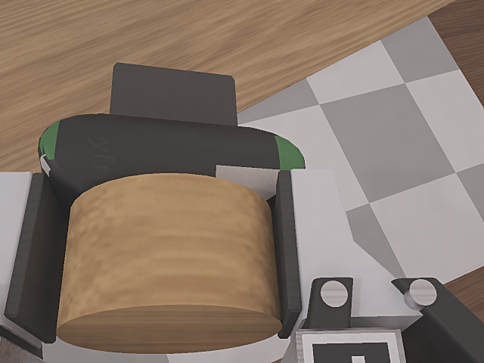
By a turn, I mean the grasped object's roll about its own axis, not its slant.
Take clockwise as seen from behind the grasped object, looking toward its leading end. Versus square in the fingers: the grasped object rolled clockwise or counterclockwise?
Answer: clockwise
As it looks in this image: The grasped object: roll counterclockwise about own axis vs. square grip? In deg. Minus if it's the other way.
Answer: -12
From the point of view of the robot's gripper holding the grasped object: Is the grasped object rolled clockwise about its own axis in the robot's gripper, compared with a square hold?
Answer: yes
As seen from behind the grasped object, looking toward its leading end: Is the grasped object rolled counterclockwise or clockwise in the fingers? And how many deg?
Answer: clockwise, 12°
